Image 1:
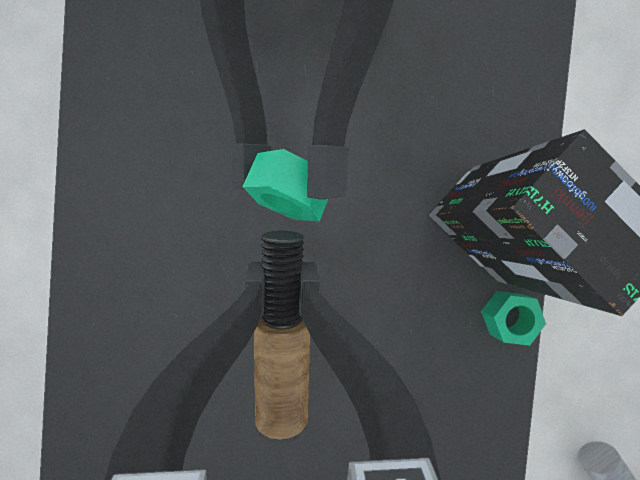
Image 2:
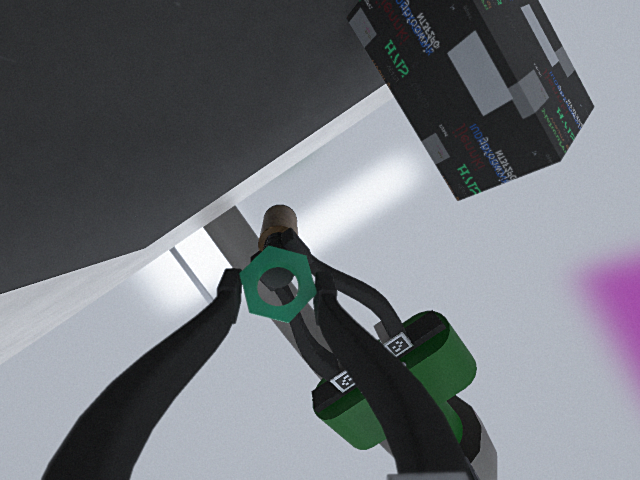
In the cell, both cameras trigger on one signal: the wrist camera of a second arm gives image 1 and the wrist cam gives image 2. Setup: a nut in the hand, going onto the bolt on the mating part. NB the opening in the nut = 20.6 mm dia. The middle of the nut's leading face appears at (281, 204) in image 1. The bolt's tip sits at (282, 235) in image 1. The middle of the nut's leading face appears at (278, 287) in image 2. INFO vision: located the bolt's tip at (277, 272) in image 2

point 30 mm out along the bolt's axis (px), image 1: (283, 168)
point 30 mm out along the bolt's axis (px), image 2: (275, 299)
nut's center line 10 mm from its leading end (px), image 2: (278, 284)
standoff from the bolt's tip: 14.2 mm
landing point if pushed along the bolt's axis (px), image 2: (278, 275)
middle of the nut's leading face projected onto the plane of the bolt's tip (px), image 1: (281, 235)
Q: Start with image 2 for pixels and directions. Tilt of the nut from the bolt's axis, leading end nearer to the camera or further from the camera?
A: further
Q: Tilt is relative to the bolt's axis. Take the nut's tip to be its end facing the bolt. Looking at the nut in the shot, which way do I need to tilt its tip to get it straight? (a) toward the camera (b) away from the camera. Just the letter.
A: a
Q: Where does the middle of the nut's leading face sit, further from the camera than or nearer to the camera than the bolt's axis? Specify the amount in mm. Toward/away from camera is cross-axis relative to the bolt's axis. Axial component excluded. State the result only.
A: 1.6 mm further
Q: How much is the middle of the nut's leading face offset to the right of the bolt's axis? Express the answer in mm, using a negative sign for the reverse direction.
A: 0.8
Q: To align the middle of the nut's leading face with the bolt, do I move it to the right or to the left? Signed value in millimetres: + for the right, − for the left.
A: -0.8
